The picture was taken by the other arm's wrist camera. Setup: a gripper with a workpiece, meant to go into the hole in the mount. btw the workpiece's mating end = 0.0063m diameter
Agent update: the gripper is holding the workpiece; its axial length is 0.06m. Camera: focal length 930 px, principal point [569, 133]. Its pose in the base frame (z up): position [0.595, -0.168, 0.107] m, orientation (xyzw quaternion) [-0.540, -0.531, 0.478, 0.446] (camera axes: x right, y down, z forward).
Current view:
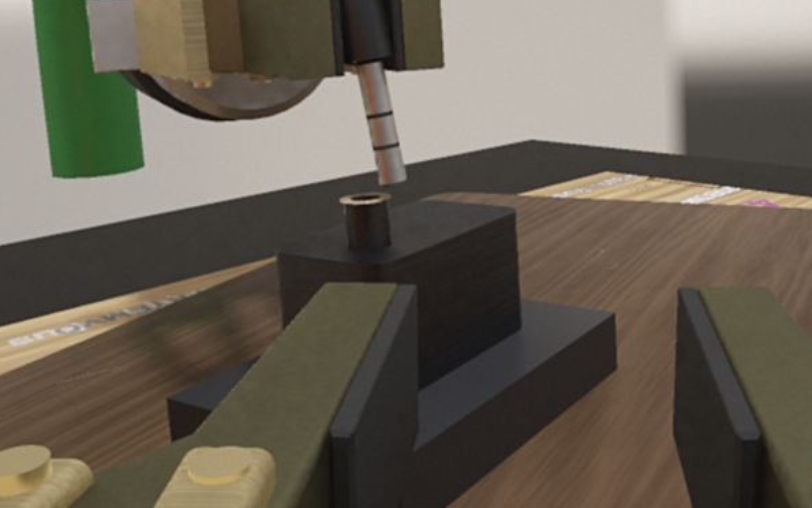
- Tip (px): [394, 185]
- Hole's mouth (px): [365, 198]
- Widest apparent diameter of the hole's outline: 30 px
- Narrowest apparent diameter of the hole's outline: 6 px
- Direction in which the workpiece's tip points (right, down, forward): [0.18, 0.98, 0.11]
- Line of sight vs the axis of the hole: 78 degrees
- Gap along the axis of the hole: 3 mm
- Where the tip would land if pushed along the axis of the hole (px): [395, 198]
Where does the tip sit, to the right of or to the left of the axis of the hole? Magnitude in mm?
7 mm right
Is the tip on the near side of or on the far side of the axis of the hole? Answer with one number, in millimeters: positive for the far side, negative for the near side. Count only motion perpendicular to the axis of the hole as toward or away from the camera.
-3
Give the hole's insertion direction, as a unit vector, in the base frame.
[0.00, 0.00, -1.00]
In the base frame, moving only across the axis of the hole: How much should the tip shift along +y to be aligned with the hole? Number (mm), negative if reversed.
-7
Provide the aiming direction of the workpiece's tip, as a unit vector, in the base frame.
[0.04, 0.14, -0.99]
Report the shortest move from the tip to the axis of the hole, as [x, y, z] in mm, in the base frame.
[-1.4, -7.3, 0.0]
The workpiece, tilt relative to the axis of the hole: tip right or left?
Right
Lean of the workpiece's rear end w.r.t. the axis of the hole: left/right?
Left
